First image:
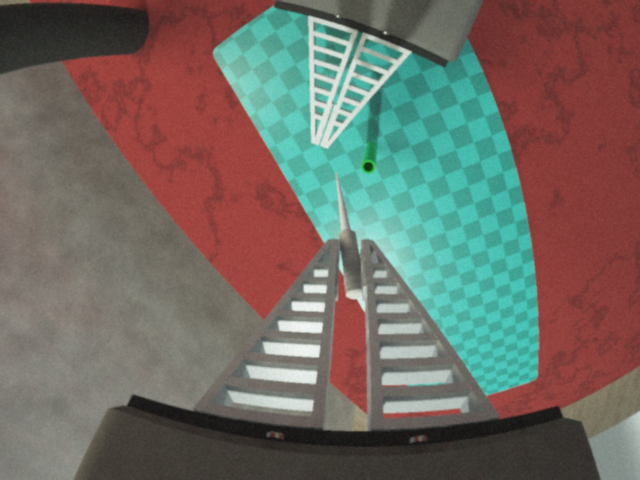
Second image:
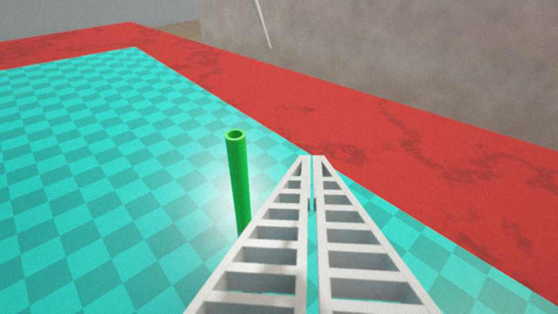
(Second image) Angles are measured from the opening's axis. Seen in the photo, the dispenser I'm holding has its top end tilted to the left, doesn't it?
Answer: Yes

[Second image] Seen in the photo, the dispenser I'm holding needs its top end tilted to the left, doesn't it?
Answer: No

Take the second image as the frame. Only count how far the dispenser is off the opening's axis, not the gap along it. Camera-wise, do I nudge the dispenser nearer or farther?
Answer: farther

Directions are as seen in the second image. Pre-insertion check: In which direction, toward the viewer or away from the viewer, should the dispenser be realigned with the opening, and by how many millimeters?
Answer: Away from the viewer, 5 mm

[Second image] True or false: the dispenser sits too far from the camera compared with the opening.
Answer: False

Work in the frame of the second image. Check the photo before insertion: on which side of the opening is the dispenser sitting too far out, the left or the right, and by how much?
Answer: The right, 19 mm

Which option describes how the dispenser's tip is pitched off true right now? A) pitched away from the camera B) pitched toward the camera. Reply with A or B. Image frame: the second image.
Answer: B

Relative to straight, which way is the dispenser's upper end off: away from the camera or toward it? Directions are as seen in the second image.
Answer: Its upper end is off away from the camera.

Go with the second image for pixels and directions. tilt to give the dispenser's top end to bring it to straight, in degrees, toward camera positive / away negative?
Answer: +24°
